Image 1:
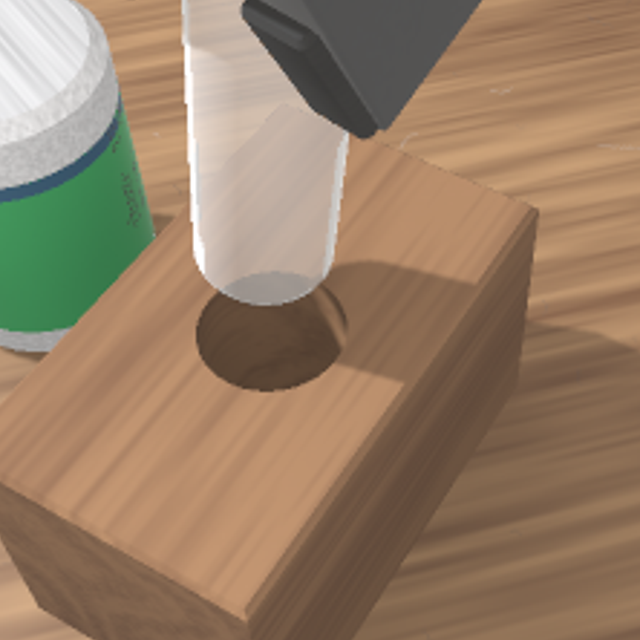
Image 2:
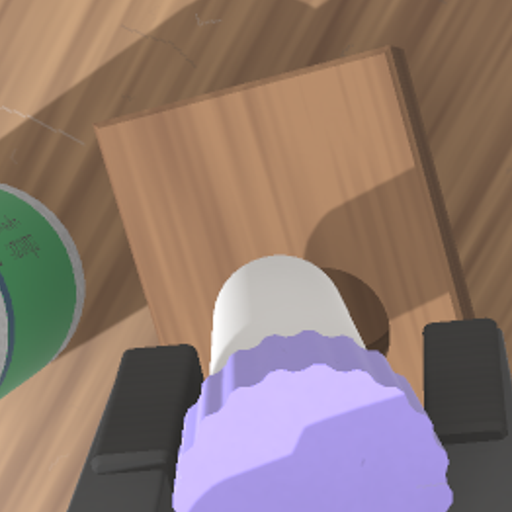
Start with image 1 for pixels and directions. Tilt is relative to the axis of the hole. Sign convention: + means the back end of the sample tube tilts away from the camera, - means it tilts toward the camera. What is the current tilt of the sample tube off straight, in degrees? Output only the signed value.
-8

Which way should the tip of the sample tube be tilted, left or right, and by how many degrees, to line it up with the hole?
Right, 6 degrees

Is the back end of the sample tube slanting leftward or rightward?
It slants rightward.

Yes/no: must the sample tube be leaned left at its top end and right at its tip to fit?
yes

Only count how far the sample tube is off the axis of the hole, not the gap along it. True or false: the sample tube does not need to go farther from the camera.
True
